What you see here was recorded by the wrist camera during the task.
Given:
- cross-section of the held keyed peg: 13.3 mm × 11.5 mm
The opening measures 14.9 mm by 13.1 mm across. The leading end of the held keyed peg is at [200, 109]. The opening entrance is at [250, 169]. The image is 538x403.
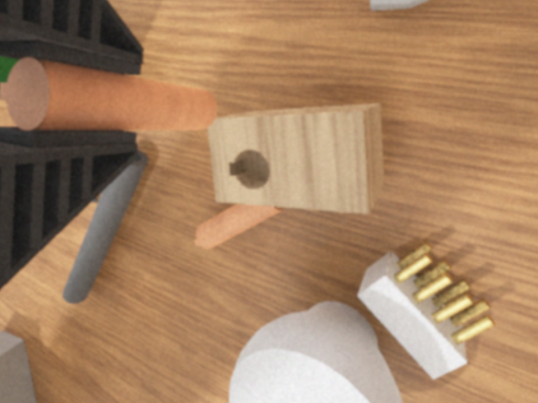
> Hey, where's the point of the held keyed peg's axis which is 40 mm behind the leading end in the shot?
[49, 96]

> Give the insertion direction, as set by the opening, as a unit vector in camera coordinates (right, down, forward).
[0.42, -0.15, 0.89]

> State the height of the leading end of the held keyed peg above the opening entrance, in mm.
14 mm

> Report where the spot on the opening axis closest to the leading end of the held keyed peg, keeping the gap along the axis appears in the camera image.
[226, 182]

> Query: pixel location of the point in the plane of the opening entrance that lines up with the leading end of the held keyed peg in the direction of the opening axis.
[227, 105]

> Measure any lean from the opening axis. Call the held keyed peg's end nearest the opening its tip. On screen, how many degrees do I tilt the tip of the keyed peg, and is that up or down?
7°, up

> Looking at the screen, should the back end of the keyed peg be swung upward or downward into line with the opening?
downward

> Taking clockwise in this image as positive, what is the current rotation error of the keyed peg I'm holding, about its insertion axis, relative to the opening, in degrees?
+7°

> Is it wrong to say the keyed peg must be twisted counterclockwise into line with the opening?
No

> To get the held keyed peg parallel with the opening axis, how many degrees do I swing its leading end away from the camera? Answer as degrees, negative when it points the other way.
-4

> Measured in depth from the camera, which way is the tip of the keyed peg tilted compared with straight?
Away from the camera

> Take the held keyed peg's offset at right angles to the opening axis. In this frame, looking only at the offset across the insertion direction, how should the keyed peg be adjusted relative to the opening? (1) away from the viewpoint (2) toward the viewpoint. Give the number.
2

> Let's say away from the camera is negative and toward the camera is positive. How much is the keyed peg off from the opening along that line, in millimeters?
-1 mm
